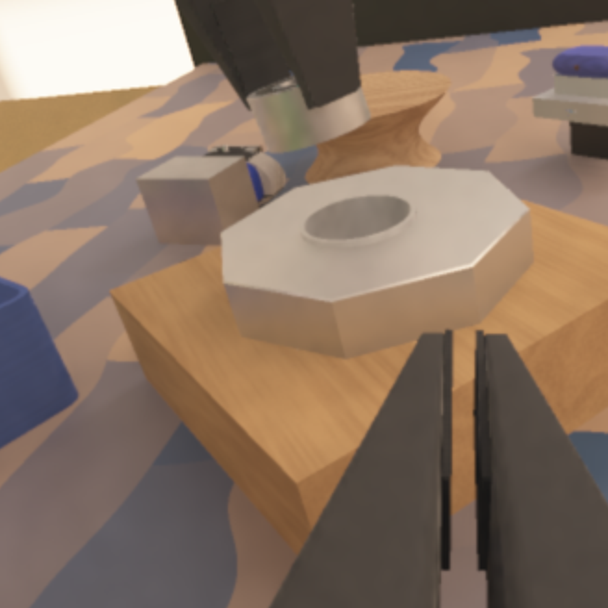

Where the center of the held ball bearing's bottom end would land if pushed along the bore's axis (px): (337, 209)
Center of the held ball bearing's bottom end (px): (319, 132)
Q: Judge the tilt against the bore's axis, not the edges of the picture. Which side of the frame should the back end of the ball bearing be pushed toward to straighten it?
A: Right
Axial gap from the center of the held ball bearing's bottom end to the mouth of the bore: 25 mm
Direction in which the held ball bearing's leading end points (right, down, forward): [0.28, 0.85, 0.45]
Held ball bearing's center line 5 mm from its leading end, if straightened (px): (316, 116)
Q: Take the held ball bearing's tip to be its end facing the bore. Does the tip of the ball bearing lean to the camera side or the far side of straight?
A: It leans to the camera side, by 5.3°.
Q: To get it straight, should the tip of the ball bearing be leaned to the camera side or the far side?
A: Lean it 5.3° to the far side.
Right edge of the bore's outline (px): (410, 205)
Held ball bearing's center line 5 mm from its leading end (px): (313, 116)
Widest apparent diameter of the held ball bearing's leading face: 108 px
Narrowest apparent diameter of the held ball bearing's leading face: 19 px
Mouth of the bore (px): (357, 216)
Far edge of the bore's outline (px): (352, 197)
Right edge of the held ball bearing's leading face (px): (370, 115)
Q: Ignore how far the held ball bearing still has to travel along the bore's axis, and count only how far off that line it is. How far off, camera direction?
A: 9 mm too far from the camera.
